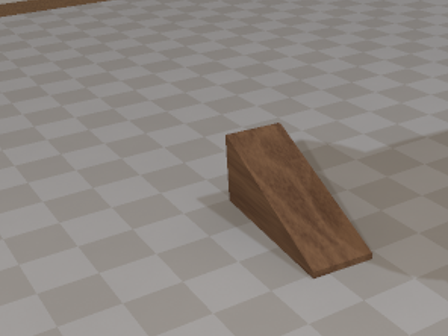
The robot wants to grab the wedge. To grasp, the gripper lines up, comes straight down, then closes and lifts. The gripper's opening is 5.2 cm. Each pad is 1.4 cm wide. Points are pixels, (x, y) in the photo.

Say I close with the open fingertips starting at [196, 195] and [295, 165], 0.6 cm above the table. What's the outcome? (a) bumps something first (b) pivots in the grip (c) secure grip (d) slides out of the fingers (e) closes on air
c
